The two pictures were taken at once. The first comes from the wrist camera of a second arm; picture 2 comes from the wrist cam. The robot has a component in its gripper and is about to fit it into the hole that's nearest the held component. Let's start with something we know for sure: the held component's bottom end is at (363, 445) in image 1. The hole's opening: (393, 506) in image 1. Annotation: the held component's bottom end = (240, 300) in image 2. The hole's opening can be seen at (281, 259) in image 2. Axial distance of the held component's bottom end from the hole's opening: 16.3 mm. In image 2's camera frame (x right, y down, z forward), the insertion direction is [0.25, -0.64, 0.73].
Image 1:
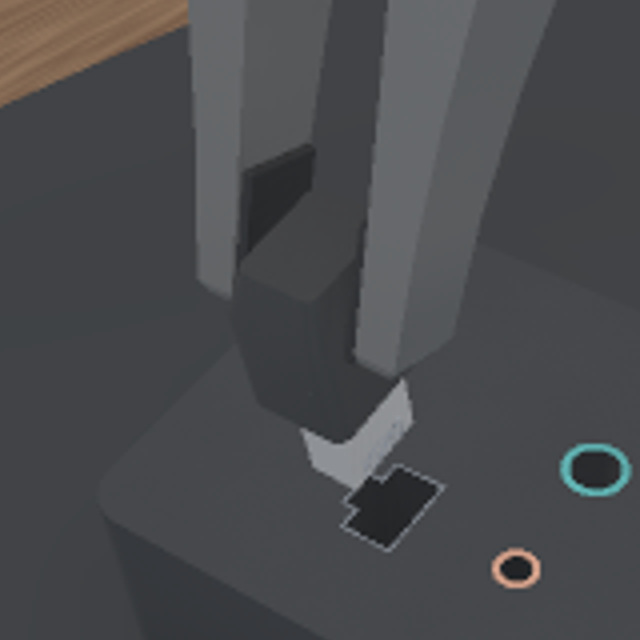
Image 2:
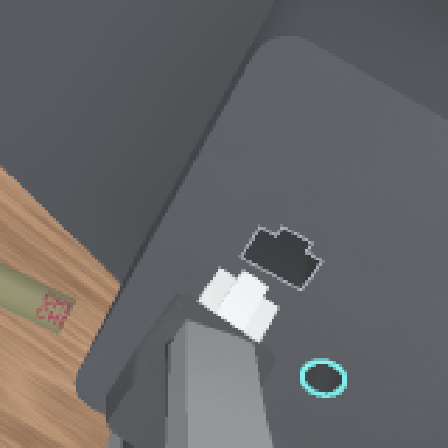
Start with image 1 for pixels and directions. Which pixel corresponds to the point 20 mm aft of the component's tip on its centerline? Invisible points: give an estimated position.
(337, 342)
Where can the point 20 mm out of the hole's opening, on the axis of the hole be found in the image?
(383, 401)
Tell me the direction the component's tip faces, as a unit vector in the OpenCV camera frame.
[0.06, 0.47, 0.88]
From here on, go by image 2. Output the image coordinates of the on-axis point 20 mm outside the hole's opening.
(260, 326)
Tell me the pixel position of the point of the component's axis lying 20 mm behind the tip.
(198, 367)
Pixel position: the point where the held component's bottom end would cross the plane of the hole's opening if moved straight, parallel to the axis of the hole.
(259, 246)
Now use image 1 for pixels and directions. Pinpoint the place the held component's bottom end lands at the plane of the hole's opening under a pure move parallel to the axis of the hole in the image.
(373, 529)
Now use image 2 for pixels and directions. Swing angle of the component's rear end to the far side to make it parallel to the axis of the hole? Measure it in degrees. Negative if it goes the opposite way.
+2
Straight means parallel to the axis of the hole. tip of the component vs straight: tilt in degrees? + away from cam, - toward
+2°
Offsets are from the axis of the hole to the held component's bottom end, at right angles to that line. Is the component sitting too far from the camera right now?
No
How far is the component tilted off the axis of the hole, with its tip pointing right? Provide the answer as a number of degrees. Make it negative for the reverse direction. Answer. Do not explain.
+8
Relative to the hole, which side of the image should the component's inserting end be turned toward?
Left
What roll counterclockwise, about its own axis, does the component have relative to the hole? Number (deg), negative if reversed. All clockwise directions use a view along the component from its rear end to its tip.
-2
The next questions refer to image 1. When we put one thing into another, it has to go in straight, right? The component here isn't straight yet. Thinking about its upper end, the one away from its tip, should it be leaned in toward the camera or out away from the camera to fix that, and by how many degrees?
Out away from the camera, 6 degrees.
